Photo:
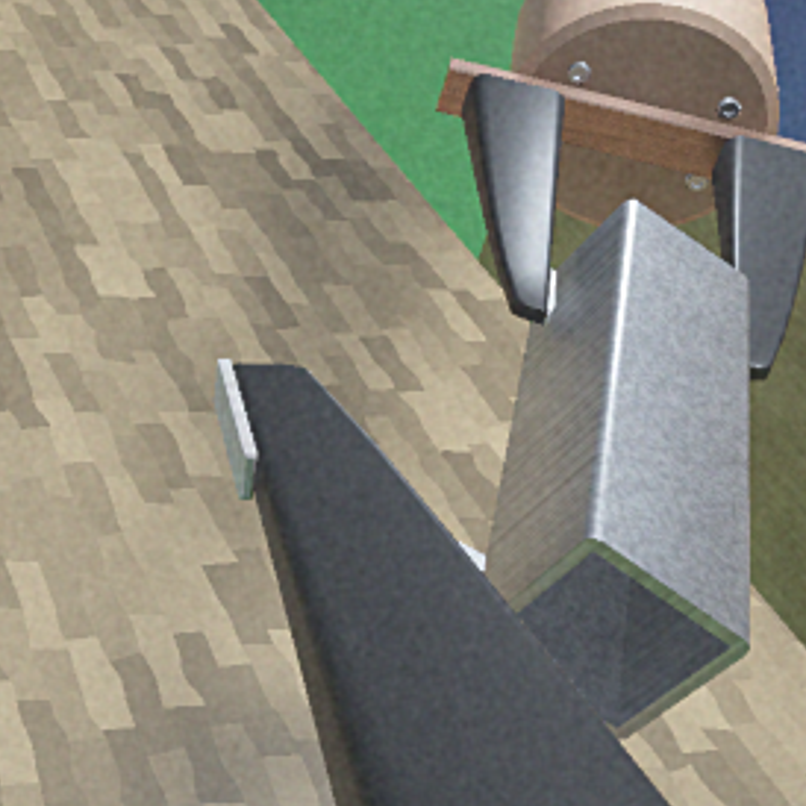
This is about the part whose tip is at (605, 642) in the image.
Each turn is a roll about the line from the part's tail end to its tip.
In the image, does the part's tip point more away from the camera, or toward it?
Toward
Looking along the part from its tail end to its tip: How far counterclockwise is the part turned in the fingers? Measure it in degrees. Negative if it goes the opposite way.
21.2
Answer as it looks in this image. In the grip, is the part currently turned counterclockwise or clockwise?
Clockwise
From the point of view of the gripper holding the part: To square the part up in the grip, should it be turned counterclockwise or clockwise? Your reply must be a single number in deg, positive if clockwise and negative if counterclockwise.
21.2
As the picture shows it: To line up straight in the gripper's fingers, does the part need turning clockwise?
No
